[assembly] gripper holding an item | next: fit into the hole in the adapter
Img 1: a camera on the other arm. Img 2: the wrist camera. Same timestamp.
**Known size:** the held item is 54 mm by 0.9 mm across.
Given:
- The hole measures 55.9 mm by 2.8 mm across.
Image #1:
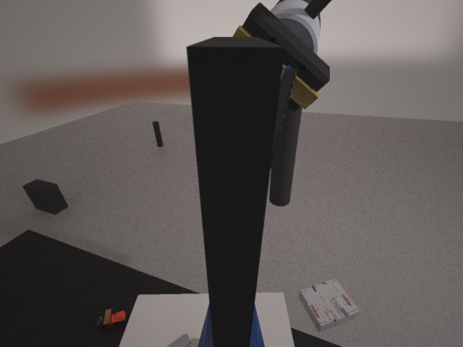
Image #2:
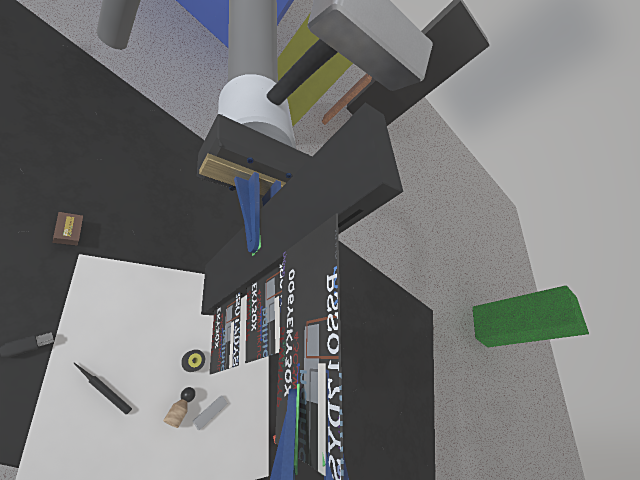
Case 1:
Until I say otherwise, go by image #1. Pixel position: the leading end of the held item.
[279, 134]

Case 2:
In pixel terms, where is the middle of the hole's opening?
[233, 166]

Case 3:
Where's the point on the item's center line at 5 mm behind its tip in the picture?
[277, 131]

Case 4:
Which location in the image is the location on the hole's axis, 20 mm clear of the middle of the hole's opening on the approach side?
[233, 145]

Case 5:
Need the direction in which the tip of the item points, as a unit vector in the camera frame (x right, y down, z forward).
[-0.01, 0.41, -0.91]

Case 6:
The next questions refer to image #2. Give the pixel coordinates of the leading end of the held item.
[306, 236]

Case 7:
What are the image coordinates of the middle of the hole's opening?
[325, 235]

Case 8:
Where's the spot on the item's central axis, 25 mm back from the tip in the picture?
[305, 290]

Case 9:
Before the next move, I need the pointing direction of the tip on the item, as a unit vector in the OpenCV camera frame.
[0.00, -0.94, 0.35]

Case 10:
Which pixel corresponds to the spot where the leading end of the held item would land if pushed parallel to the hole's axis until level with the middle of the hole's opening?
[305, 215]

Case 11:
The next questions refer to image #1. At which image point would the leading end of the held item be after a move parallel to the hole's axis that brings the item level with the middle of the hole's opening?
[283, 144]

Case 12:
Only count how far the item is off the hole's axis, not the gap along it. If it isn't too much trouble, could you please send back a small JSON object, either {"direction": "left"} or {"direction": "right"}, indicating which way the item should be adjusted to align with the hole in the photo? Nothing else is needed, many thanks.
{"direction": "left"}

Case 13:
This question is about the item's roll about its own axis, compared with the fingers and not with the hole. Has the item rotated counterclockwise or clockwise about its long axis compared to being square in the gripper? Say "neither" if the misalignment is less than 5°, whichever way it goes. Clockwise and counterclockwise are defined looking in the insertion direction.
Clockwise

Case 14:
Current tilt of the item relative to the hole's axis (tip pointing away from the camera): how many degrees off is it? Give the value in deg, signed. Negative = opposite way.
-8

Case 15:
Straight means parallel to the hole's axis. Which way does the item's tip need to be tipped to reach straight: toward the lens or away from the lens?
Away from the lens, by 8°.

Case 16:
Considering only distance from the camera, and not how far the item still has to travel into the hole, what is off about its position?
It is too close to the camera

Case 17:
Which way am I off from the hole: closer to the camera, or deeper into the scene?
Closer to the camera.

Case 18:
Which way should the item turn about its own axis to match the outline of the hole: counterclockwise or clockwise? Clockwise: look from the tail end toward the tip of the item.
Clockwise

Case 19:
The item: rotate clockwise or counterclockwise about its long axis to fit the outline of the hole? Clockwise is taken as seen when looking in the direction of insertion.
Clockwise

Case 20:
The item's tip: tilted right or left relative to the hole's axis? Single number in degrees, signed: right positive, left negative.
2
